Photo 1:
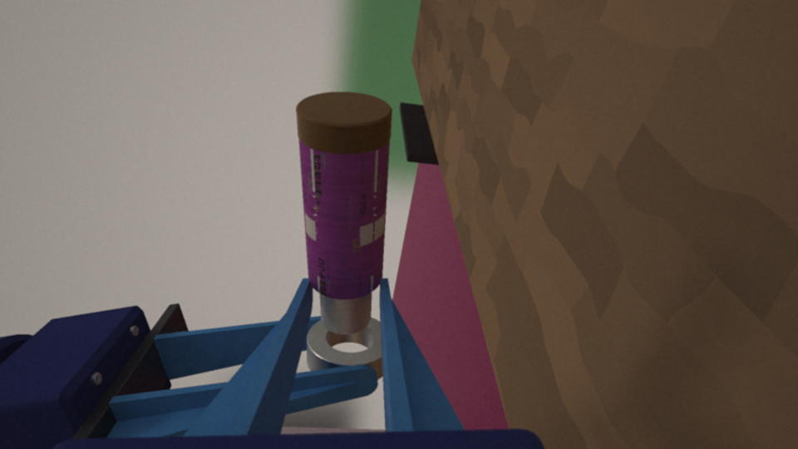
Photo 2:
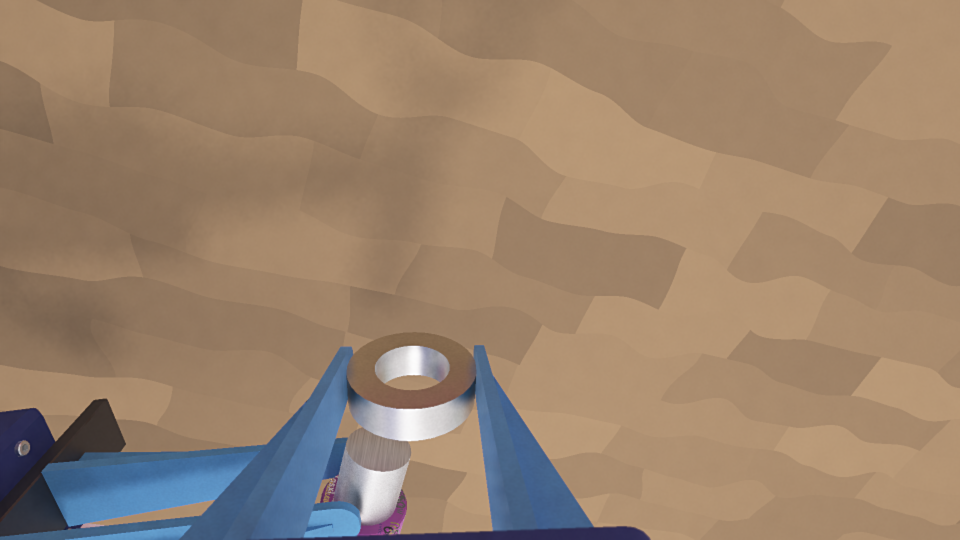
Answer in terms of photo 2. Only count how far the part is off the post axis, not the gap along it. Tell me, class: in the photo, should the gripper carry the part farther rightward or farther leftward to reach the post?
It should carry it farther leftward.

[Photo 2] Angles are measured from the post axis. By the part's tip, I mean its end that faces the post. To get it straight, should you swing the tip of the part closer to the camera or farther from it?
closer

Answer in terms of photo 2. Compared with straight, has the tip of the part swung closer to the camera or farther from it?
farther

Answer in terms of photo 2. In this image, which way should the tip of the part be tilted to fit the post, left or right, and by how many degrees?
Left, 12 degrees

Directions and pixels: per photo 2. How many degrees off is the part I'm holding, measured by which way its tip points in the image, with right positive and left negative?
12°

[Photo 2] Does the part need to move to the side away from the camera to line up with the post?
No

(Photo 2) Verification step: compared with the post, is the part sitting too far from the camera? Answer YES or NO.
YES
